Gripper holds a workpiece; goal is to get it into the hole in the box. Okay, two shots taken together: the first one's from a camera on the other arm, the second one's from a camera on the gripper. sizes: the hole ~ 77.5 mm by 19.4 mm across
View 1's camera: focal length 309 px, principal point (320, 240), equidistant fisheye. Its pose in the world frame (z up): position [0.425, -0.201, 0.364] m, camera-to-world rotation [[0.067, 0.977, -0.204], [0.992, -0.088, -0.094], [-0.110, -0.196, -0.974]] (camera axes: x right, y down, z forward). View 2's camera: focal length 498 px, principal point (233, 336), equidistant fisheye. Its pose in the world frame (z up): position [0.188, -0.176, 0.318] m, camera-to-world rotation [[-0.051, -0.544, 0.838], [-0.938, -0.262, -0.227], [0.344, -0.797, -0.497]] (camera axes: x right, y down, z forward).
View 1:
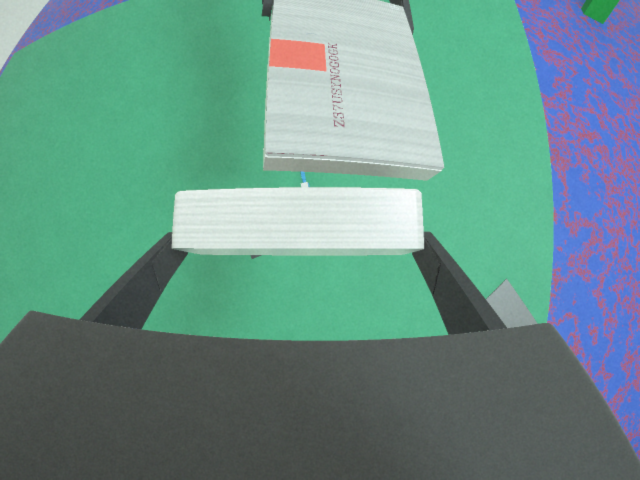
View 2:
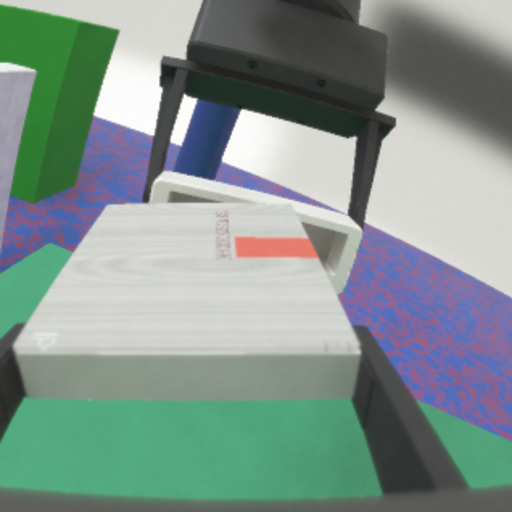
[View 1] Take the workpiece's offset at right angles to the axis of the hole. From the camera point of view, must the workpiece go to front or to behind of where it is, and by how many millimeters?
To behind, 2.8 mm
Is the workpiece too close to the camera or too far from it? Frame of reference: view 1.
Too close
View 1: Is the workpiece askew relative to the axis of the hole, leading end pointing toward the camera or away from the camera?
toward
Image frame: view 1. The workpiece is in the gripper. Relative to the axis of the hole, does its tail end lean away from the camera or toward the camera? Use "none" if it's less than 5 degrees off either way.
none
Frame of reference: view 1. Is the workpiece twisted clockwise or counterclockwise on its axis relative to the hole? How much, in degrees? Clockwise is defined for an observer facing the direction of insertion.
counterclockwise, 13 degrees
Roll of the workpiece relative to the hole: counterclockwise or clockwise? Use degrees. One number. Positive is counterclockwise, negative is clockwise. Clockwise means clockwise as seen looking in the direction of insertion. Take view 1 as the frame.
13
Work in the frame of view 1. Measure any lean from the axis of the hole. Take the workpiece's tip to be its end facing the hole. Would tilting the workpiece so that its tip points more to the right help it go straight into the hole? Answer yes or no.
no
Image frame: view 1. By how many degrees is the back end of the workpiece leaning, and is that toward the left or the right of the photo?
2°, toward the left.
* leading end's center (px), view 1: (358, 168)
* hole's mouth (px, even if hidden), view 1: (295, 197)
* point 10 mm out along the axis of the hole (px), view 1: (295, 172)
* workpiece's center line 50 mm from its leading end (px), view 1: (348, 70)
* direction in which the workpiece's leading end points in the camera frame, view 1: [0.04, 0.98, -0.18]
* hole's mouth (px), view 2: (255, 233)
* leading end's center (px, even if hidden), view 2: (199, 218)
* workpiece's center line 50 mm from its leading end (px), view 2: (194, 267)
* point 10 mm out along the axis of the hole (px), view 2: (256, 239)
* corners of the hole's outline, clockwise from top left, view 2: (169, 190), (348, 234), (335, 275), (160, 234)
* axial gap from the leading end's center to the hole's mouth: 10.5 mm
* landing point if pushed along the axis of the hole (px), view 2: (200, 212)
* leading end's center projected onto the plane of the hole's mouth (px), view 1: (359, 195)
